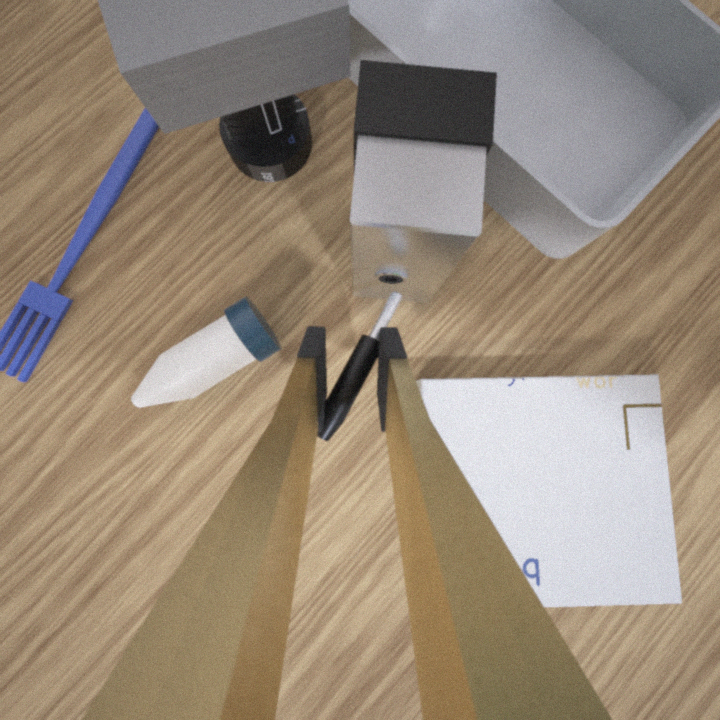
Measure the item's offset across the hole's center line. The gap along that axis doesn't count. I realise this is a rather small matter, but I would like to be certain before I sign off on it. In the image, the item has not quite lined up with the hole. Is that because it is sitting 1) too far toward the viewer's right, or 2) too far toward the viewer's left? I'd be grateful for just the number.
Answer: 1
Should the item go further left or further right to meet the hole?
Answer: left
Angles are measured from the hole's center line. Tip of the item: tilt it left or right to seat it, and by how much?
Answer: Left by 22°
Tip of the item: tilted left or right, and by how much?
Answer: Right by 22°
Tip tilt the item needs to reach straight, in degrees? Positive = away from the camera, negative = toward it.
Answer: -6°
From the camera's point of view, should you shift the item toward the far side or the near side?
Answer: The far side
